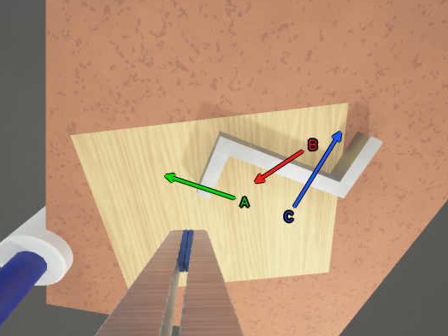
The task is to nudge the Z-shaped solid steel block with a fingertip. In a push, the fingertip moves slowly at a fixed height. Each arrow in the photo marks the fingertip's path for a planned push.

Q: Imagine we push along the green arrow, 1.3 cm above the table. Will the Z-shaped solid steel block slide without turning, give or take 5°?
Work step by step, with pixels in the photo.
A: The push goes from (233, 198) to (166, 175).
In the photo, it goes mostly left.
The center of mass is at (282, 165).
The push's line passes below the center of mass.
Pushing left, below the center of mass, turns it clockwise.
Answer: No.
